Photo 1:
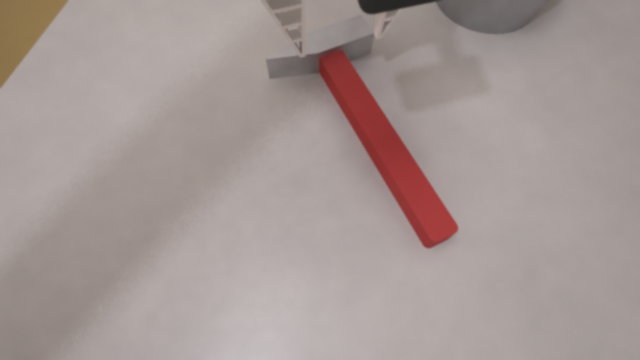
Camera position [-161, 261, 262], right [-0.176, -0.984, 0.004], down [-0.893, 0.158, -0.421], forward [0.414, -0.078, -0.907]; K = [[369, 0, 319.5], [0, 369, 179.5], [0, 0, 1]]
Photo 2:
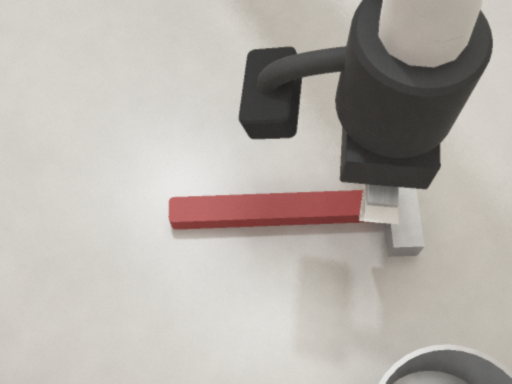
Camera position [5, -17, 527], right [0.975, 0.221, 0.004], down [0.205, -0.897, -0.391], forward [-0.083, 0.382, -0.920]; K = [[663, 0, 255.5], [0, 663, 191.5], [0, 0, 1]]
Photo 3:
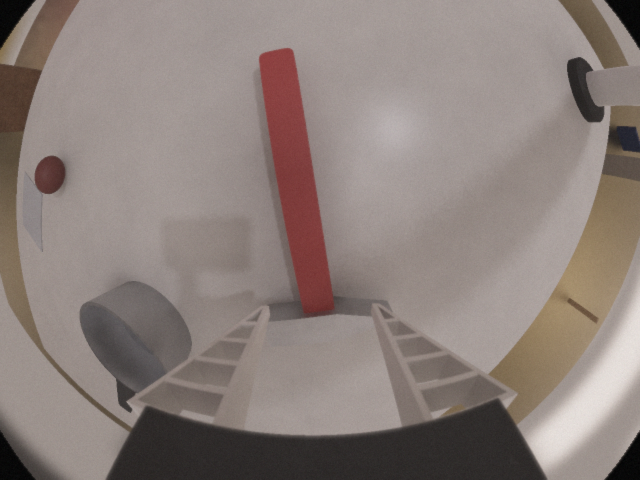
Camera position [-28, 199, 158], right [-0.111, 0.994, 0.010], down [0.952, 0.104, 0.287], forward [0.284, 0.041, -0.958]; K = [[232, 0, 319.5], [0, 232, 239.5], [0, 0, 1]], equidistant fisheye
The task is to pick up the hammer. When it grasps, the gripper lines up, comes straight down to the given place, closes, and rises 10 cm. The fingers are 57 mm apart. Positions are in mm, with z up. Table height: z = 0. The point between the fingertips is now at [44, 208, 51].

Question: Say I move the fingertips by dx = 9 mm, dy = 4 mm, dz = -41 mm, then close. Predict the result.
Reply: It's held firmly, and lifts cleanly.

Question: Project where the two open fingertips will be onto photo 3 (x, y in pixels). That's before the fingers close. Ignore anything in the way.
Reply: [285, 289] and [363, 288]

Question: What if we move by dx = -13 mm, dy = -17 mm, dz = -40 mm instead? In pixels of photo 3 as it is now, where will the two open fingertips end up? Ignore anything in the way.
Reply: [256, 260] and [338, 258]
